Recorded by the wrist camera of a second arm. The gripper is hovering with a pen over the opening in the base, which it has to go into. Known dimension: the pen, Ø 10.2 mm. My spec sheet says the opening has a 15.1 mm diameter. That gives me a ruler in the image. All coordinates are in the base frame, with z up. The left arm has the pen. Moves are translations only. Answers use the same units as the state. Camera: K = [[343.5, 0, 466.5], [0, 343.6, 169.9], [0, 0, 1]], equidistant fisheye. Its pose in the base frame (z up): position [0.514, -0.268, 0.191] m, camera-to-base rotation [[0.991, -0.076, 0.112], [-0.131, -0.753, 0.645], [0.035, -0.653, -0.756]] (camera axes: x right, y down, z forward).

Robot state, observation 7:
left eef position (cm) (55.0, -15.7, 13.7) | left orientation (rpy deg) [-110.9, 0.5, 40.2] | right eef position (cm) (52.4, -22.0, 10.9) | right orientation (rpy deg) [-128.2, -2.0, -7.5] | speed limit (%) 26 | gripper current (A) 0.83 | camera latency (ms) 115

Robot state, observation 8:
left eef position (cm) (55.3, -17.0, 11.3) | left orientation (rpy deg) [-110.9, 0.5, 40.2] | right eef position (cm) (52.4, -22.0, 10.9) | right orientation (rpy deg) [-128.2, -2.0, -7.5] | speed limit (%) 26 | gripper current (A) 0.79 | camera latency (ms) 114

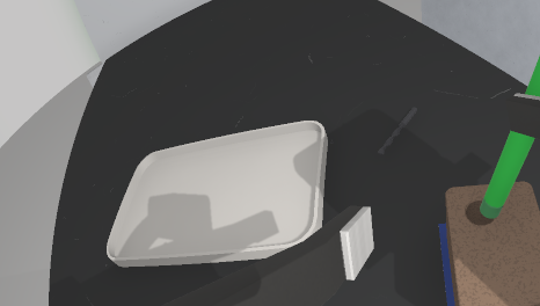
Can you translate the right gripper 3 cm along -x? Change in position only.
(-3.0, 0.0, 0.0)

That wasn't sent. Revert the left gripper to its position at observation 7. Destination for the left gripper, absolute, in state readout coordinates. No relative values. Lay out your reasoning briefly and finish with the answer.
Now at (55.3, -17.0, 11.3)
Move by (-0.3, 1.3, 2.4)
x: 55.3 - 0.3 = 55.0
y: -17.0 + 1.3 = -15.7
z: 11.3 + 2.4 = 13.7
Answer: (55.0, -15.7, 13.7)

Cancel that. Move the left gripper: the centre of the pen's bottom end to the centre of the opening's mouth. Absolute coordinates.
(54.9, -16.7, 11.0)
